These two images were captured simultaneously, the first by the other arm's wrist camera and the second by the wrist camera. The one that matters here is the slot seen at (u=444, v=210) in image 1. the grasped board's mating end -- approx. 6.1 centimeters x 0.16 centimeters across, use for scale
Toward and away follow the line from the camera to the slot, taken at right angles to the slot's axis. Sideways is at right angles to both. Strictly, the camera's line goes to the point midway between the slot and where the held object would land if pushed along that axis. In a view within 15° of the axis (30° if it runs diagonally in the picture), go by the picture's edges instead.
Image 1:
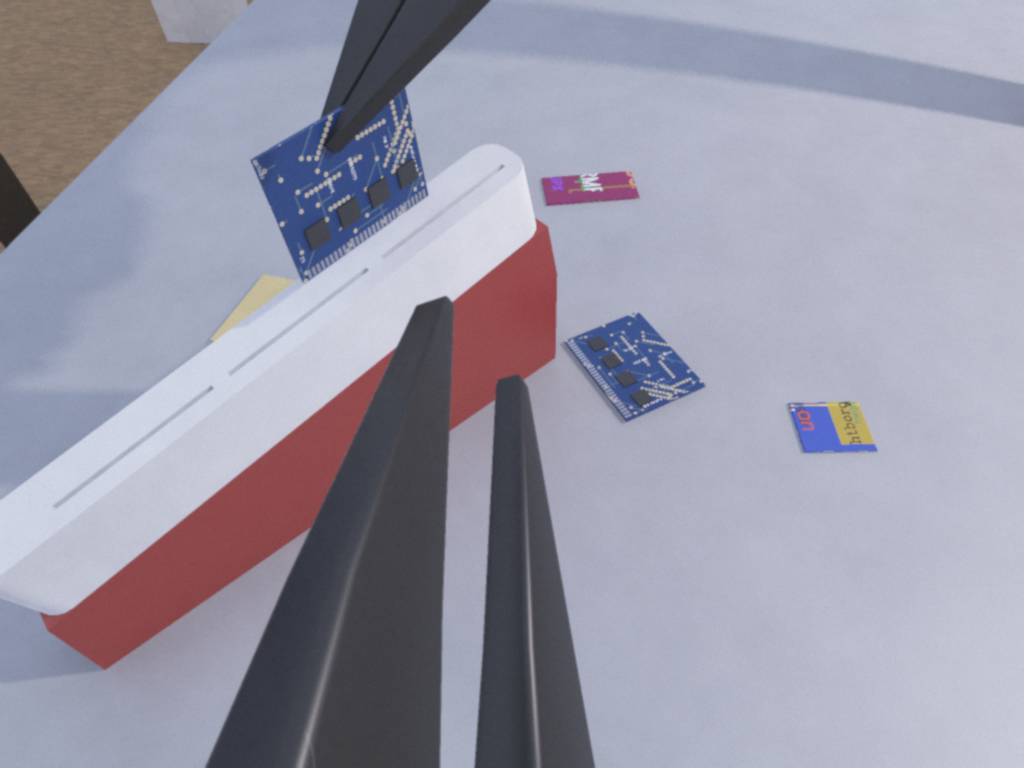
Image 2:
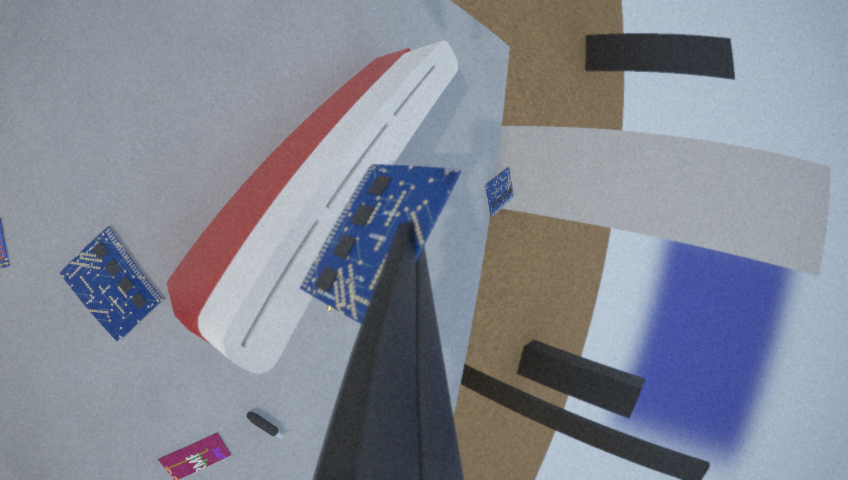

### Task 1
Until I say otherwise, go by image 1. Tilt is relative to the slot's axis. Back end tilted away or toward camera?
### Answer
away
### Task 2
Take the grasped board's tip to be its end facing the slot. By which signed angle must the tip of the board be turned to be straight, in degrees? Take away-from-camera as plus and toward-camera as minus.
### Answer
+6°
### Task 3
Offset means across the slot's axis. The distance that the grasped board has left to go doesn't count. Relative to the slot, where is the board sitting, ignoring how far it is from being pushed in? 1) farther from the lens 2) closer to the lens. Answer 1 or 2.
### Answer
2
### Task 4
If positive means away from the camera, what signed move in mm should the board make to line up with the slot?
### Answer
+8.5 mm
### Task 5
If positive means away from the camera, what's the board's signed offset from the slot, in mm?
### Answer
-8.5 mm
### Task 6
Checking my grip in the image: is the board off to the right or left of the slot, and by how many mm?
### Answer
Left, 29.7 mm
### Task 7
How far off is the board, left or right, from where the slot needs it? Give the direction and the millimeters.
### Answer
29.7 mm left
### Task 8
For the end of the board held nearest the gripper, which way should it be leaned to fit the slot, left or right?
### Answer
left
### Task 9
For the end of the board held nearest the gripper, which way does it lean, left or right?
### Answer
right
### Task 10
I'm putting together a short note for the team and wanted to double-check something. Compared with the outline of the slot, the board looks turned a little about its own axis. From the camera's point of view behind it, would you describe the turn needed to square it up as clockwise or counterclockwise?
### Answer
Clockwise
